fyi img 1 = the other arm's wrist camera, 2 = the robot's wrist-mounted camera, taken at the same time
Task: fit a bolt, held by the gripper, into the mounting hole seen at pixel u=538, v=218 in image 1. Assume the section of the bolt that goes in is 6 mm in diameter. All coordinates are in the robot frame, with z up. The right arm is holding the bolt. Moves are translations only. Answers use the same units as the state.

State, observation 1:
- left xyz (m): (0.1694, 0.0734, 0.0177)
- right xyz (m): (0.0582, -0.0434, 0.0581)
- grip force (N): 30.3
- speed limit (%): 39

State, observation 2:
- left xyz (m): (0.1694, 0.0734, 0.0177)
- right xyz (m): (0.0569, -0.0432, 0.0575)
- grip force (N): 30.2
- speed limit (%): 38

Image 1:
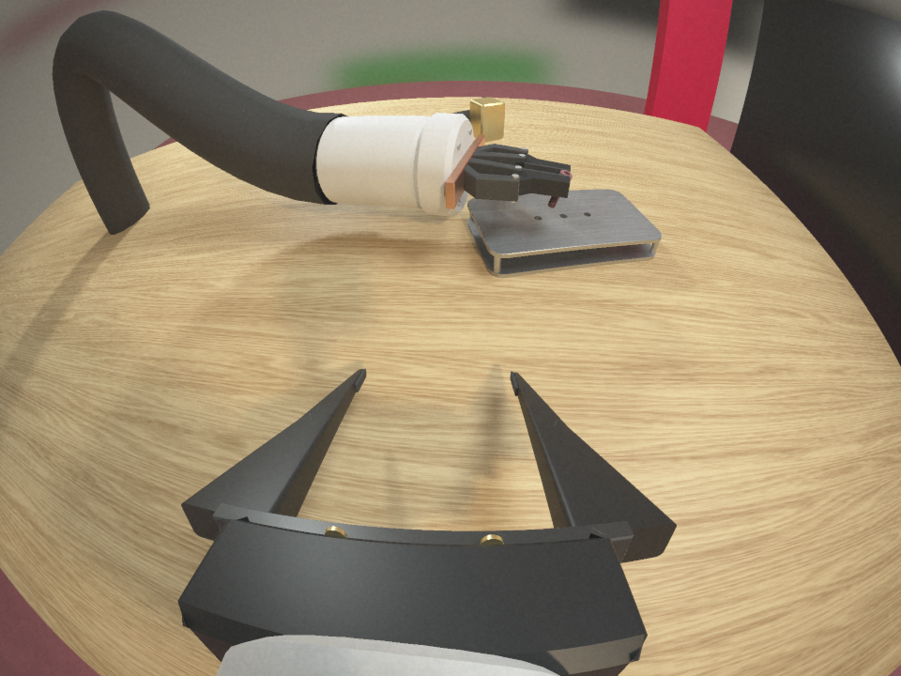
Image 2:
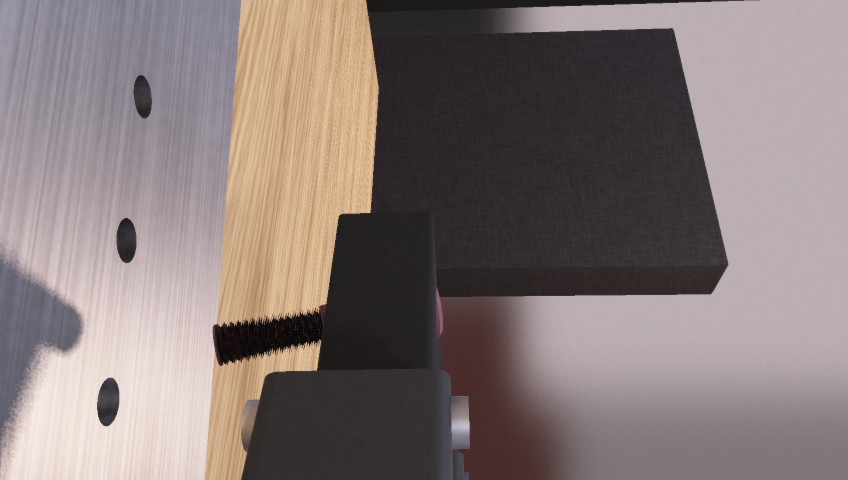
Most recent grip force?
30.2 N
